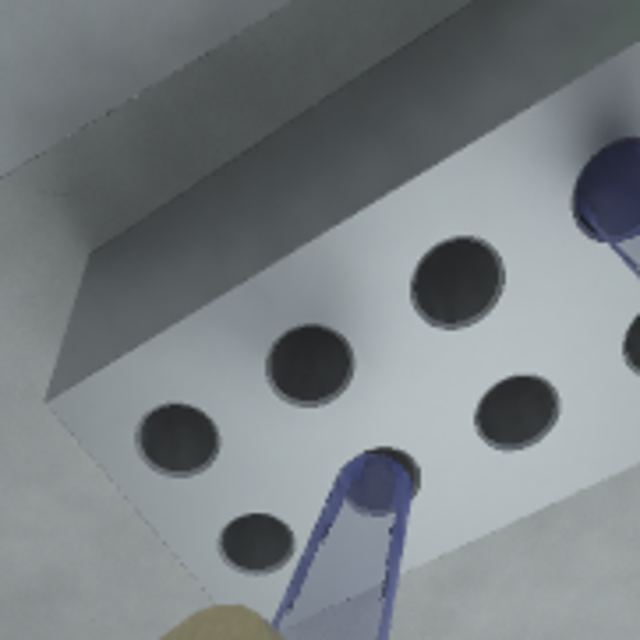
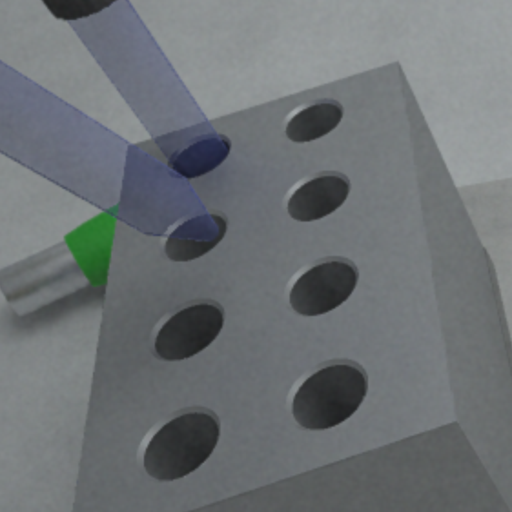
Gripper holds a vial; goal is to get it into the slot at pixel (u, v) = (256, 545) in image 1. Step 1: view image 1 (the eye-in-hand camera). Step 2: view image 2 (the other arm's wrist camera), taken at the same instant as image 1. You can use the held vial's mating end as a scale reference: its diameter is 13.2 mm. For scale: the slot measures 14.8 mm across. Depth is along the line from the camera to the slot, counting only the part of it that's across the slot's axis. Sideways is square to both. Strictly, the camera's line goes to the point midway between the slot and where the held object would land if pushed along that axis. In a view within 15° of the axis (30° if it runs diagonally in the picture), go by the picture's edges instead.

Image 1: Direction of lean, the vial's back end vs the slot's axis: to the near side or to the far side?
Near side
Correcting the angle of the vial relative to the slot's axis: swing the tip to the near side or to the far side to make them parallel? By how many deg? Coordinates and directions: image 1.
17° to the near side
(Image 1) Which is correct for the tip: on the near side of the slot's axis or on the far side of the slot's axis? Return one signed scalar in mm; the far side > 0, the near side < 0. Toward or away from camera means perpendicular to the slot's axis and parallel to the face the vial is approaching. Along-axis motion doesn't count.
-26
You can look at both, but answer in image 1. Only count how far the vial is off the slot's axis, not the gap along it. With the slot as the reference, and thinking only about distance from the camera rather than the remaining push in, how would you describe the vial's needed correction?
Further from the camera
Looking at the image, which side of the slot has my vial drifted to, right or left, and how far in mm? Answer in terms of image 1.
Right, 25 mm
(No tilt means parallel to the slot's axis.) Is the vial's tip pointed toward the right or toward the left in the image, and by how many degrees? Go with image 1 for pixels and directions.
Toward the right, 11°
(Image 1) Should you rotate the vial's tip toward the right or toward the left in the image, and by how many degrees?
Toward the left, 11°
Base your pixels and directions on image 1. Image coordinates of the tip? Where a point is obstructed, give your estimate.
[378, 473]
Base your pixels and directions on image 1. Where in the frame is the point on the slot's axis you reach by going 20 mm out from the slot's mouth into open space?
[259, 605]
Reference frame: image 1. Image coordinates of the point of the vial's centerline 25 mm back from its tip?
[365, 517]
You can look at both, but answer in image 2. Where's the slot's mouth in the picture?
[326, 393]
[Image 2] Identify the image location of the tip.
[212, 234]
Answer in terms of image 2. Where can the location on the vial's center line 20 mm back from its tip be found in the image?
[128, 183]
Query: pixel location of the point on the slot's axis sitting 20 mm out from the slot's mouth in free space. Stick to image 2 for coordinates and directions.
[281, 332]
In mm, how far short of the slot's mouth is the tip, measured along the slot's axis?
19 mm
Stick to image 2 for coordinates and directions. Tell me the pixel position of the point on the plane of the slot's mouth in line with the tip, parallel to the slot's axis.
[256, 293]
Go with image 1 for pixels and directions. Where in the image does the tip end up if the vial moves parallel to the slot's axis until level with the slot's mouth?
[366, 420]
